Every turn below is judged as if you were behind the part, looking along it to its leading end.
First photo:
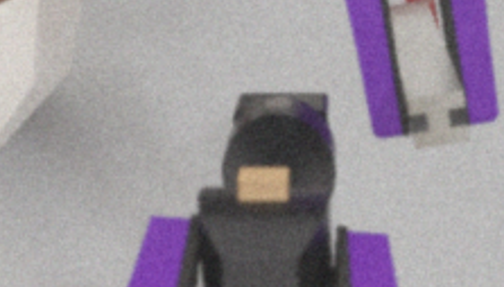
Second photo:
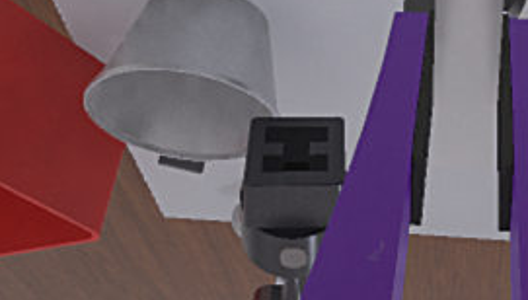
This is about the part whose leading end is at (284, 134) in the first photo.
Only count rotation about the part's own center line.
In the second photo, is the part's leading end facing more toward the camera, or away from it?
toward
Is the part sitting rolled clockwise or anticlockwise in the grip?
anticlockwise
